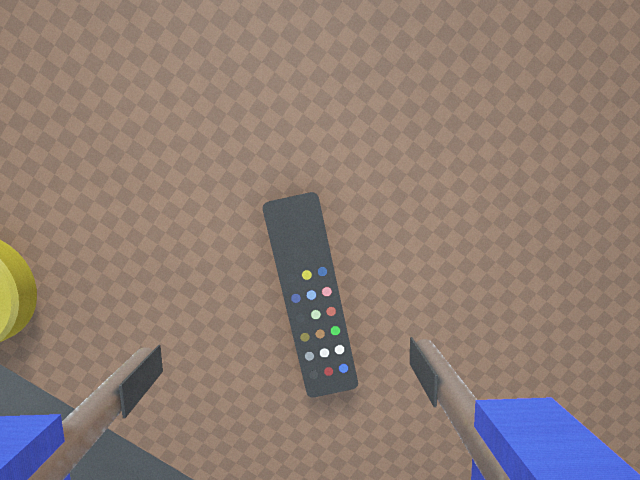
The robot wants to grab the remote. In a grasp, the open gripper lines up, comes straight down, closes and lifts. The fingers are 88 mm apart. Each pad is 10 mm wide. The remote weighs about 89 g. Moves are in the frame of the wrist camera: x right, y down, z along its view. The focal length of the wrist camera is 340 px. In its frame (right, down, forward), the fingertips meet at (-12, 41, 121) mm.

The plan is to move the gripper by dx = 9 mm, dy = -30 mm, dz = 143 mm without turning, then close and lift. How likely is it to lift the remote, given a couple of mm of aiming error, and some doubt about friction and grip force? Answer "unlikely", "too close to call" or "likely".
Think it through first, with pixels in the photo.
Open fingertips: (259, 254) and (372, 251)
Their height above the table: 6 mm
Way in: clear.
The fingers overlap it by 11 mm from their tips.
Width at the pads: 42 mm
Once gripped, the pads press on it about 5° from head-on.
Weight: about 89 g
Center of mass: (312, 296), 34 mm horizontally from the middle of where it's gripped
The pads can hold that.
Answer: likely

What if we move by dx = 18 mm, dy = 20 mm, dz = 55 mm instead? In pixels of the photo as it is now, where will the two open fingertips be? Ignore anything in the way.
(247, 360) and (417, 355)

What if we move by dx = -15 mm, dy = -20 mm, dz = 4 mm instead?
(126, 298) and (366, 292)
